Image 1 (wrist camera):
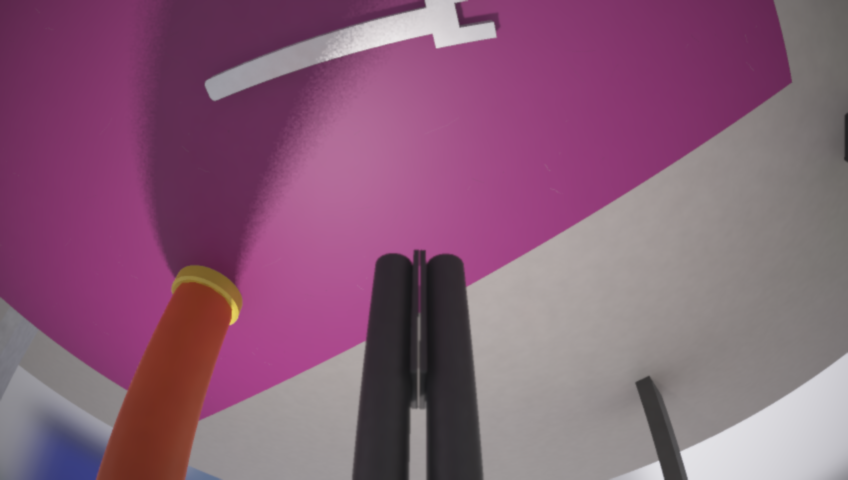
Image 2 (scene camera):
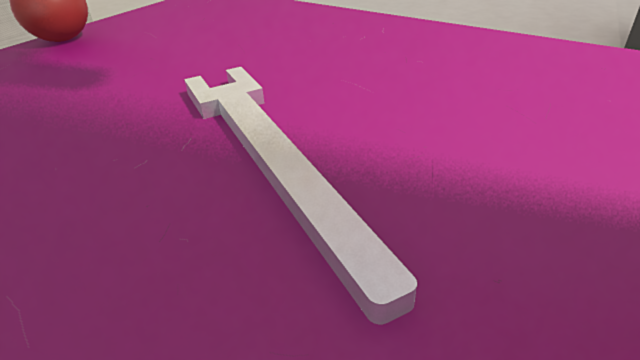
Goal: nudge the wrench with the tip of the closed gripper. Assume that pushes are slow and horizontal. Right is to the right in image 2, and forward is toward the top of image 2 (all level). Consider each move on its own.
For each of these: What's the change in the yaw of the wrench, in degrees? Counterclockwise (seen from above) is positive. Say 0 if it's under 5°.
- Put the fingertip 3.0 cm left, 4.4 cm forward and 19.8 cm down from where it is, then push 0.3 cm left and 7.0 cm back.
12
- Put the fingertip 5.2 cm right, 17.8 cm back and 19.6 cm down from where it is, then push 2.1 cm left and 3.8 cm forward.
0
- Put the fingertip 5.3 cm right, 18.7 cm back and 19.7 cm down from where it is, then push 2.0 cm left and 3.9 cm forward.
0
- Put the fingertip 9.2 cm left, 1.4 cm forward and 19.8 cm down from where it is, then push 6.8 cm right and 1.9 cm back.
-21
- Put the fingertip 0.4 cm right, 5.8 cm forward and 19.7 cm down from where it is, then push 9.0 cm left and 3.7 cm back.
23
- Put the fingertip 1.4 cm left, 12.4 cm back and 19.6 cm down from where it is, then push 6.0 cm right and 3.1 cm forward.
27
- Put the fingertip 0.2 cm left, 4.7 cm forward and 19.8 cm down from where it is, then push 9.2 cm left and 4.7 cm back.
31
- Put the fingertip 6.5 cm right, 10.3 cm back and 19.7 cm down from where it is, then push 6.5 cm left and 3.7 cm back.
-18
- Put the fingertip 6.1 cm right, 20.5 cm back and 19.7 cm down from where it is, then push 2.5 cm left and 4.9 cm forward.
0
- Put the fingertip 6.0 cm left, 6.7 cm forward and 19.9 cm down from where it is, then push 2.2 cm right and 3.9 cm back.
0
